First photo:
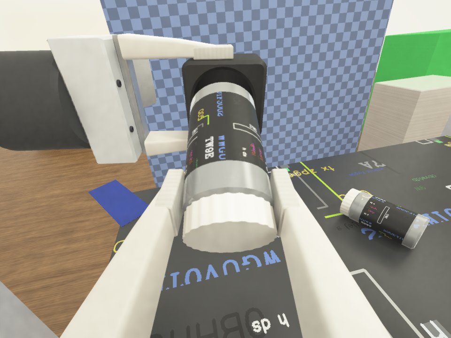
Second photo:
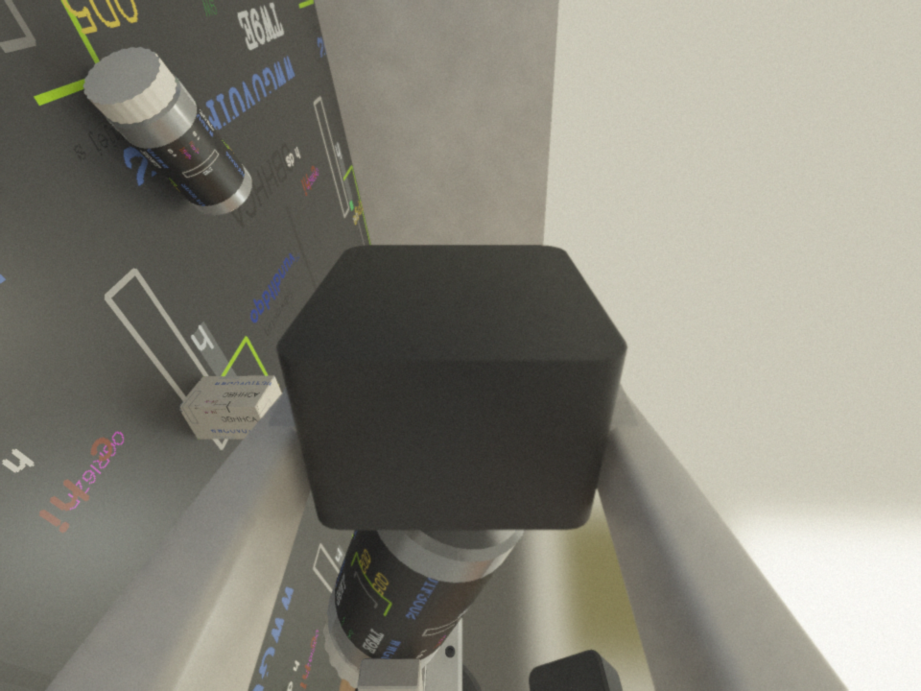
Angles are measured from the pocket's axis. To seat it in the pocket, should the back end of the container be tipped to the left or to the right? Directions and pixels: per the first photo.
left
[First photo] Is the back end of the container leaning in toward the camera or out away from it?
away
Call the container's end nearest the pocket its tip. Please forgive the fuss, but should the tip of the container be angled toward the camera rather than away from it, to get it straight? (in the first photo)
No
